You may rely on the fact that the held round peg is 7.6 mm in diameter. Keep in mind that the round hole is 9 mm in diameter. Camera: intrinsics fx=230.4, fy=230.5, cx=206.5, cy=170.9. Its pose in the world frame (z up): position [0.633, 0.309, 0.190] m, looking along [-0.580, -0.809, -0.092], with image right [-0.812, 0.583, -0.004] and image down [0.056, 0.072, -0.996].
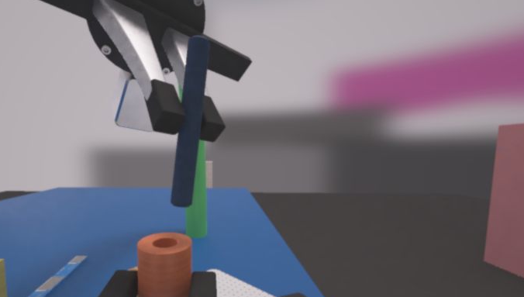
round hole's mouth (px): (165, 242)
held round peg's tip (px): (180, 205)
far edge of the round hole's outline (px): (165, 237)
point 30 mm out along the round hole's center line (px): (164, 158)
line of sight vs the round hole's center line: 68°
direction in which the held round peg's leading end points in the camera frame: [-0.11, 0.99, 0.04]
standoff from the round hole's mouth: 13.7 mm
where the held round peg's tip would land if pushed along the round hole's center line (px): (180, 243)
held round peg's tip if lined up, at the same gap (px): (165, 204)

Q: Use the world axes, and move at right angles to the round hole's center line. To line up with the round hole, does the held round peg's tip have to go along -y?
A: yes

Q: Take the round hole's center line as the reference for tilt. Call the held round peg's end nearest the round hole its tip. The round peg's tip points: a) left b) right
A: a

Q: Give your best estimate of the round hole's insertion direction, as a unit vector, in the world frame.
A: [0.01, -0.01, -1.00]

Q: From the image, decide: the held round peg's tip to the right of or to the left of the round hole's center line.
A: right

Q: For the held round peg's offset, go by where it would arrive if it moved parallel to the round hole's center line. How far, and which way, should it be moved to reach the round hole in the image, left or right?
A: 5.5 mm left

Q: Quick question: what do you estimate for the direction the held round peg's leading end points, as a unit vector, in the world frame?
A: [0.13, -0.03, -0.99]

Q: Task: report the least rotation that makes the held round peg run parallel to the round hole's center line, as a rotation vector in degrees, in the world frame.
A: [1, 7, 0]

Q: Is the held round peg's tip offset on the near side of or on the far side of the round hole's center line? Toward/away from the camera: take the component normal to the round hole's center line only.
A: near side

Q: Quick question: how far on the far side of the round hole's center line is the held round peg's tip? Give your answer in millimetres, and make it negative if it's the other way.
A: -1.9

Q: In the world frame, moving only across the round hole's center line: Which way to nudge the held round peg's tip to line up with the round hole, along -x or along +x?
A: +x
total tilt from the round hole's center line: 7°
